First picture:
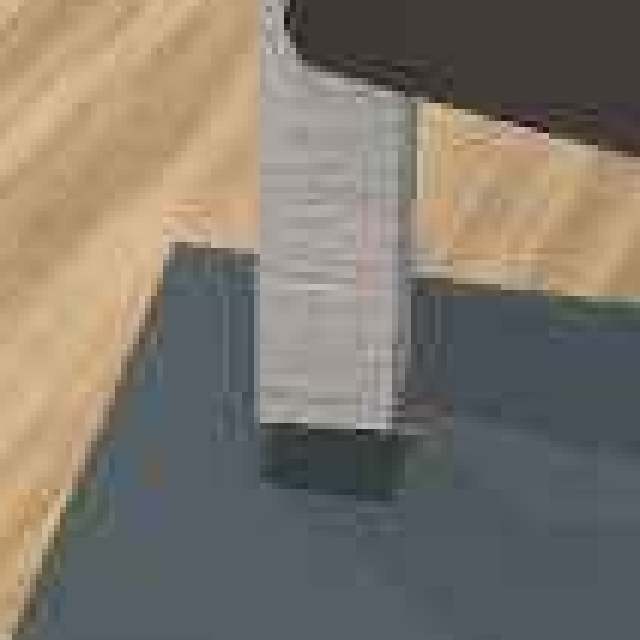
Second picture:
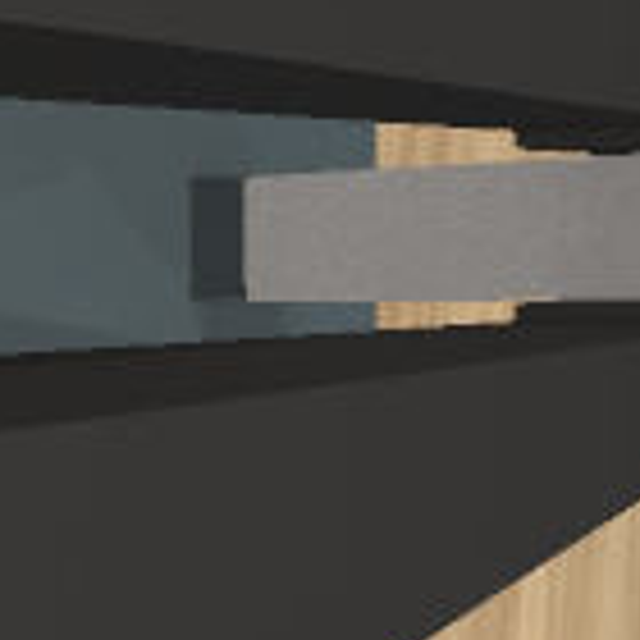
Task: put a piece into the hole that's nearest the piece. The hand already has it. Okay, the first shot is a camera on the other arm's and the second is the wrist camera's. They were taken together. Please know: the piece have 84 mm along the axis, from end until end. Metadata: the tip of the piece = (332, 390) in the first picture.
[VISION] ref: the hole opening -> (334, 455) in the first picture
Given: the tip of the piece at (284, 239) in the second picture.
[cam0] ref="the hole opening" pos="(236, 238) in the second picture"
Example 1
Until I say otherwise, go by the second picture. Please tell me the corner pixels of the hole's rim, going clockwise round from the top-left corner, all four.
(191, 174), (280, 177), (280, 299), (191, 303)

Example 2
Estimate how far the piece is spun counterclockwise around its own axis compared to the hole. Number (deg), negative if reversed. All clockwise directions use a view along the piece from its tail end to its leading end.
0

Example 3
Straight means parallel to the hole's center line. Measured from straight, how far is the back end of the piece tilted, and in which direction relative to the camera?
4°, away from the camera

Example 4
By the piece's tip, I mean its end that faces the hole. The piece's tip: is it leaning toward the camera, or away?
toward

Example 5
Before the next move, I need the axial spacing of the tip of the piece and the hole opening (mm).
6.1 mm

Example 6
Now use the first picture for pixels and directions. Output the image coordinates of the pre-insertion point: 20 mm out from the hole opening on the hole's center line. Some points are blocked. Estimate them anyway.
(358, 239)

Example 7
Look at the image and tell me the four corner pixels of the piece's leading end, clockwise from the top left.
(278, 351), (408, 360), (389, 431), (255, 420)

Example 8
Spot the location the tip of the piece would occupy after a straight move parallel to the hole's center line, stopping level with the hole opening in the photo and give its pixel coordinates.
(326, 453)

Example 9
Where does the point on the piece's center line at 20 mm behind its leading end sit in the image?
(337, 169)

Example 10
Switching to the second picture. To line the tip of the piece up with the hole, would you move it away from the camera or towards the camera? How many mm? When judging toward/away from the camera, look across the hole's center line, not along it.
towards, 0.7 mm

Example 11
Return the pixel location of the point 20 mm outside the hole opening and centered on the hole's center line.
(385, 239)

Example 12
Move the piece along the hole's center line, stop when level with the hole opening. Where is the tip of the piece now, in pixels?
(242, 239)

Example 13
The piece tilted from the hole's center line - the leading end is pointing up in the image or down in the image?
down
